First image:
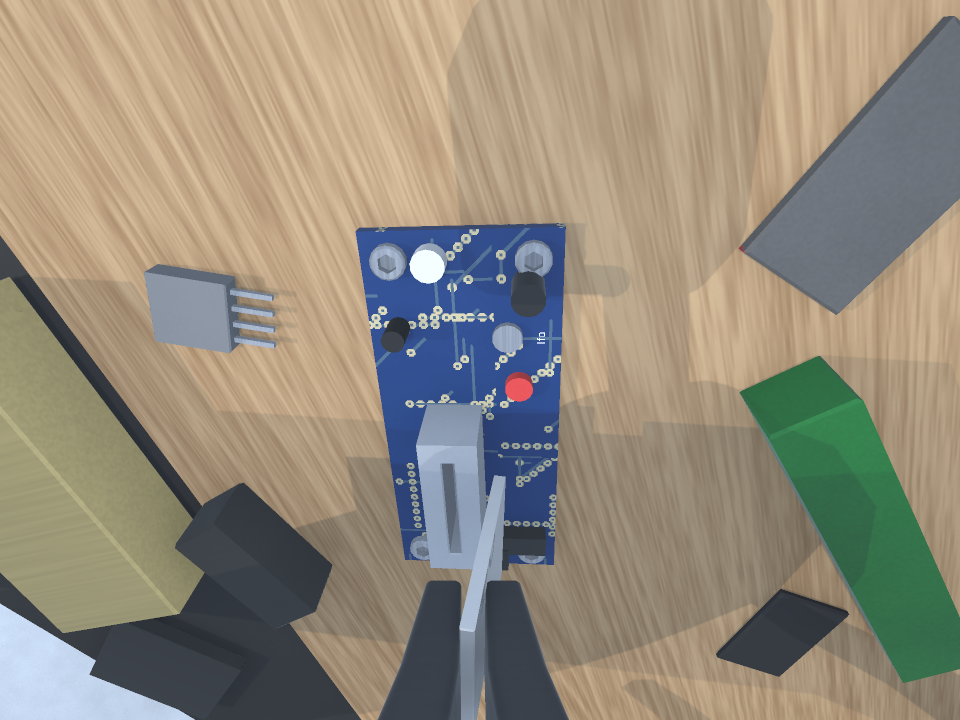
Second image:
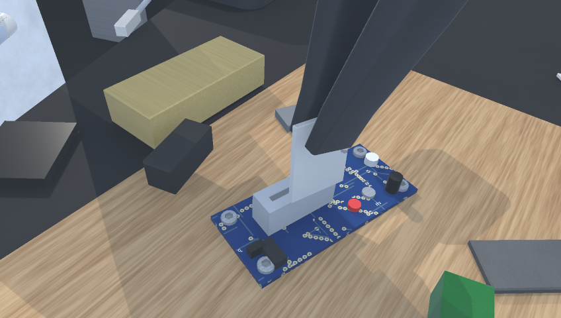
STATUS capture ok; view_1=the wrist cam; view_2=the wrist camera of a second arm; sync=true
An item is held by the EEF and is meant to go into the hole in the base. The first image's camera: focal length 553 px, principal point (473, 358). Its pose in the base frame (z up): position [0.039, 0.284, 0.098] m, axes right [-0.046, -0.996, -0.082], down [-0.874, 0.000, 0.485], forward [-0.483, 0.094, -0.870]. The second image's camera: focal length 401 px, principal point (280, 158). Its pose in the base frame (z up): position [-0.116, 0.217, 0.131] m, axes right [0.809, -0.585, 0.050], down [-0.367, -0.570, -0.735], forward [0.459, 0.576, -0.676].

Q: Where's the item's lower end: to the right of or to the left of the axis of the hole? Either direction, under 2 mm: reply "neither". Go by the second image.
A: right

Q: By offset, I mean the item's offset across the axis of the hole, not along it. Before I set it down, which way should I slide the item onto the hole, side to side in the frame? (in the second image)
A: Left

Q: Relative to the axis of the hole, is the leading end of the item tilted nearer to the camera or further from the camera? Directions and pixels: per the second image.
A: nearer

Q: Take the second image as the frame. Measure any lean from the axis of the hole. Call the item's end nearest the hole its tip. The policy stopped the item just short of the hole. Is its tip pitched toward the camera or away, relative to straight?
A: Its tip is pitched toward the camera.

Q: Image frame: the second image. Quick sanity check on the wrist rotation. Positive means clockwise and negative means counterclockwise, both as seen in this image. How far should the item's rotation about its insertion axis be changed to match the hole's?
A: -3°

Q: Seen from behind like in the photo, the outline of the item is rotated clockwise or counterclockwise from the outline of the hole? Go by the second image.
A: clockwise

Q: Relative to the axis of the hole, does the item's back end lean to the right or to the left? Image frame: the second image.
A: left

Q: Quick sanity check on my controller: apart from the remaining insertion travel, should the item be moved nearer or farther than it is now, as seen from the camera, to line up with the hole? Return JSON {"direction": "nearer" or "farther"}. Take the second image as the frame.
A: {"direction": "farther"}

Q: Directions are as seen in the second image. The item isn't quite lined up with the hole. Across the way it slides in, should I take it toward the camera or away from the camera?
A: away

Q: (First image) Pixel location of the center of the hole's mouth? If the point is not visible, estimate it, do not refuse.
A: (451, 511)

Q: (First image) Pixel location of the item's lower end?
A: (498, 525)

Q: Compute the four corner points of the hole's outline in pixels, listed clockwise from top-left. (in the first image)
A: (441, 464), (454, 464), (461, 554), (449, 553)

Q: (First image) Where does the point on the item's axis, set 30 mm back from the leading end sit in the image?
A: (469, 674)

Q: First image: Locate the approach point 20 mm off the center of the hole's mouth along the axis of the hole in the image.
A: (438, 596)

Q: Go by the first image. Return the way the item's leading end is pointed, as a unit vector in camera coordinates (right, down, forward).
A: [0.18, -0.44, 0.88]

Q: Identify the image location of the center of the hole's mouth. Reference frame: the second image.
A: (296, 185)

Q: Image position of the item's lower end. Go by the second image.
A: (316, 190)

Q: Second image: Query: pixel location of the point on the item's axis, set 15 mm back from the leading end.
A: (320, 158)

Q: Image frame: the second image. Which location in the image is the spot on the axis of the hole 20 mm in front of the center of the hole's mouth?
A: (300, 147)

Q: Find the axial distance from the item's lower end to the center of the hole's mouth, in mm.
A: 5 mm

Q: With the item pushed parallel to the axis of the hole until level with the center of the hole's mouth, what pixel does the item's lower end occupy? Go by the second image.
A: (315, 199)

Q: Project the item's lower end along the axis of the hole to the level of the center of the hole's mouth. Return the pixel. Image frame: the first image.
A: (499, 506)
